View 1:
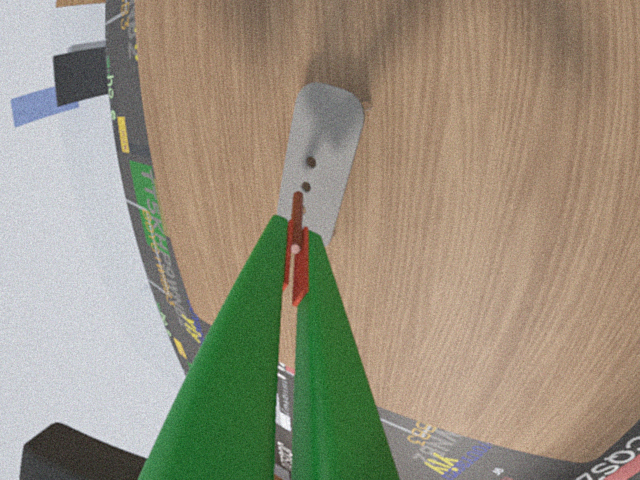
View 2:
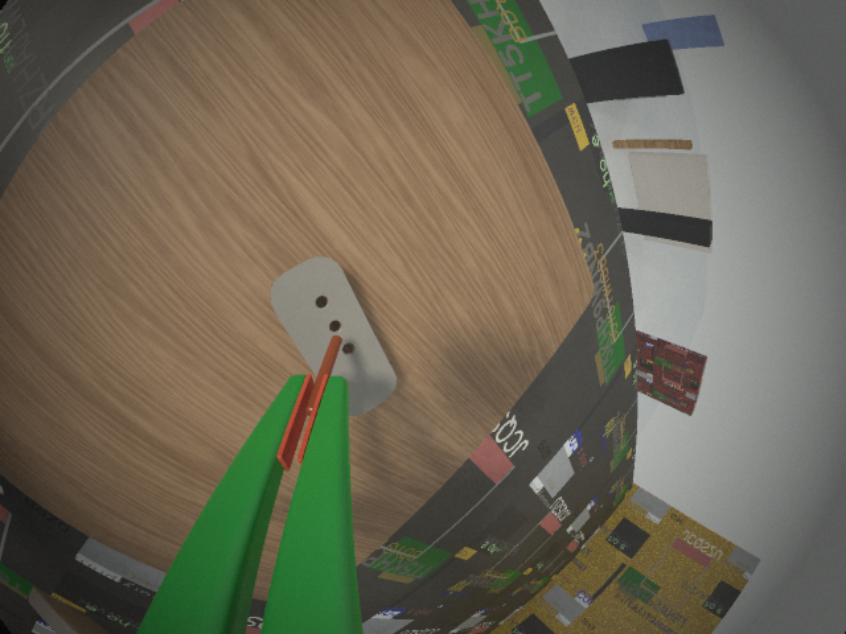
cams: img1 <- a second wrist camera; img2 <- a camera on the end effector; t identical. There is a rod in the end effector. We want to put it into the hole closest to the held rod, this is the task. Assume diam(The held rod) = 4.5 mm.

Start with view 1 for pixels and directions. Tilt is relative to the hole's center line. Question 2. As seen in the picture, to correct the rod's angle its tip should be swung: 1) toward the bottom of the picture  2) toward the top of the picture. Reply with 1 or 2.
1
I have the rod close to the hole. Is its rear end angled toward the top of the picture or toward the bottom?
Bottom
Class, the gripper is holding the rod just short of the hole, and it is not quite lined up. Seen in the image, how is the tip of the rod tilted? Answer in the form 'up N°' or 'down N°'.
up 22°
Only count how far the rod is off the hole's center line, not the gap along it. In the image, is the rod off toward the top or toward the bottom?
Bottom
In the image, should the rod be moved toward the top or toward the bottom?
Top
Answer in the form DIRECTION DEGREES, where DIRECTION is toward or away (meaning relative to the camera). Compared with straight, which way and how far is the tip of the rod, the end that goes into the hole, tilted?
away 26
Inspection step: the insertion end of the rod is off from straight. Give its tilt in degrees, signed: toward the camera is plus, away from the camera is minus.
-26°
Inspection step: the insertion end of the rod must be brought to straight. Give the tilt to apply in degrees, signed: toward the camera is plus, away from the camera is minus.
26°
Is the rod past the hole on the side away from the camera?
No
